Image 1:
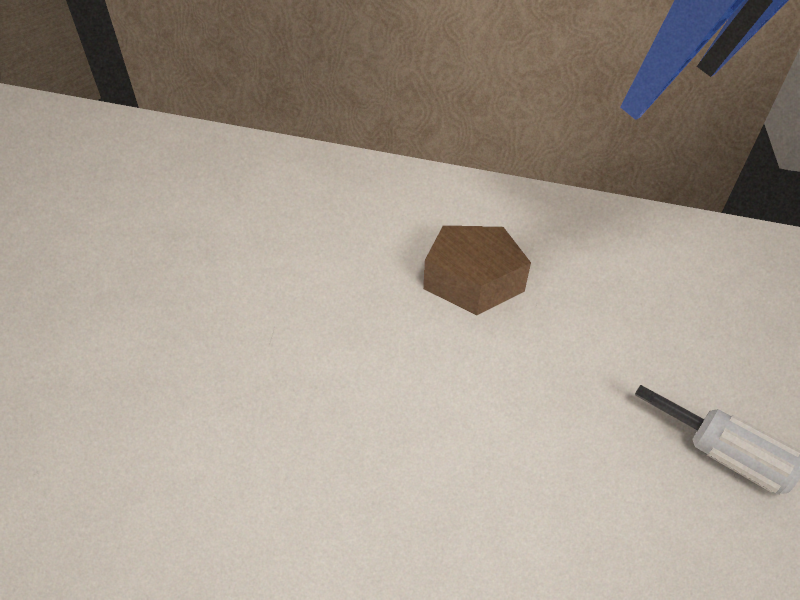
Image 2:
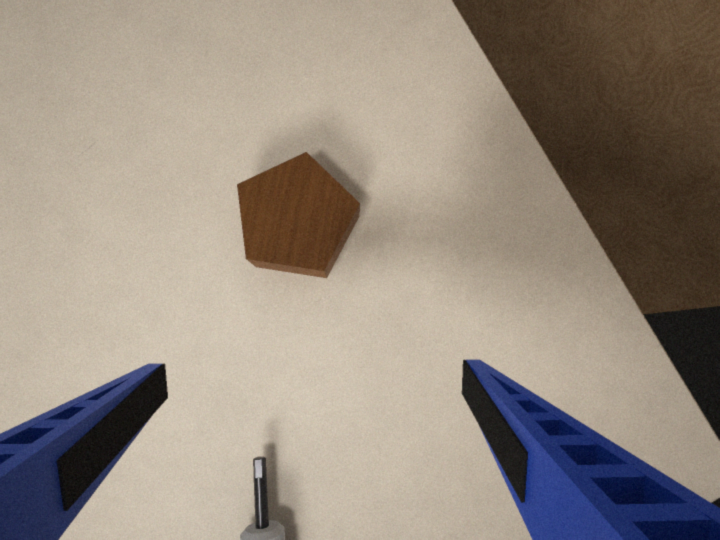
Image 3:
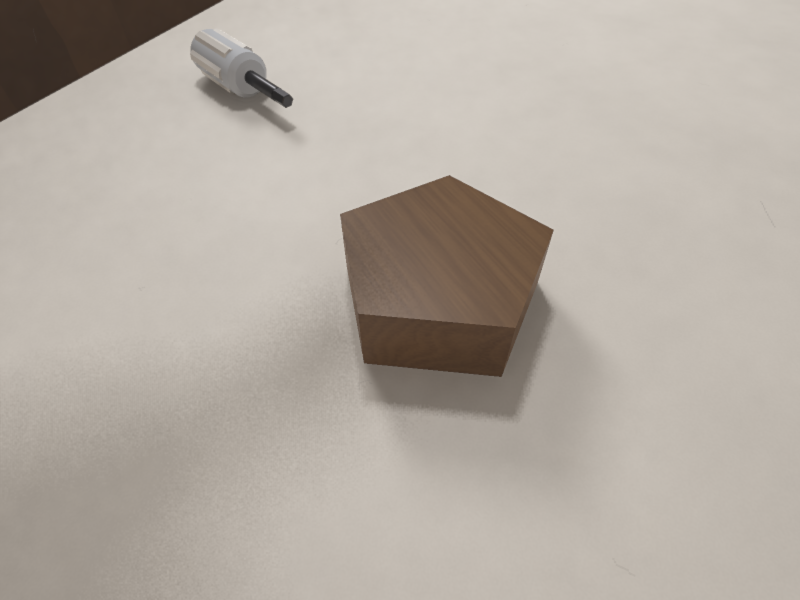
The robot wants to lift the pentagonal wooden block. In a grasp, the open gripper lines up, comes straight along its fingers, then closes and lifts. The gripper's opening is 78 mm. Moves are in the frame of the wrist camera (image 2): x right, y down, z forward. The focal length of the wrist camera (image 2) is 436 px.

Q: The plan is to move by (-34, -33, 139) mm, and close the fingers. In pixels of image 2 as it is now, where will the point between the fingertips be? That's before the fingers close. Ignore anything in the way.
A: (281, 262)

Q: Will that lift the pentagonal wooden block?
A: No

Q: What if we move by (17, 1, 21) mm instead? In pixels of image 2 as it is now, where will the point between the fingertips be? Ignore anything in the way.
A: (375, 364)

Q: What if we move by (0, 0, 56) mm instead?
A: (331, 343)

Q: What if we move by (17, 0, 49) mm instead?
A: (372, 346)
